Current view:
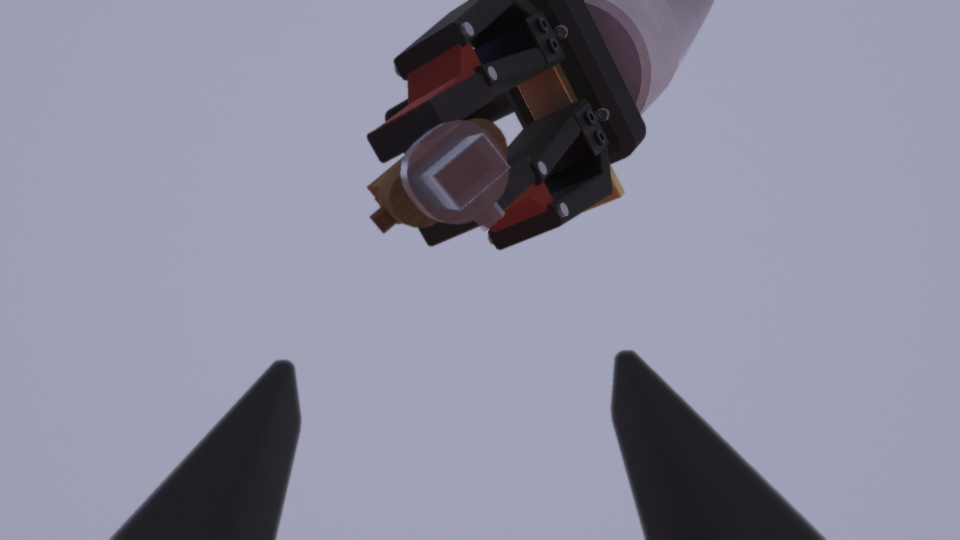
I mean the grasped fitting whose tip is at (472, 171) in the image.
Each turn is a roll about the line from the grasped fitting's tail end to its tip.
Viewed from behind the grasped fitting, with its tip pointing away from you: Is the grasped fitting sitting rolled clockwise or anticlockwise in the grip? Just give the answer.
Clockwise
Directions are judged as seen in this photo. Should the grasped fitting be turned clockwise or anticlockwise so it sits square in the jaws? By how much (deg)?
10° clockwise
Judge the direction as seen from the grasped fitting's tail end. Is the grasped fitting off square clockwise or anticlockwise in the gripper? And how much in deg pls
10° clockwise
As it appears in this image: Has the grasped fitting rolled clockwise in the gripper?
No
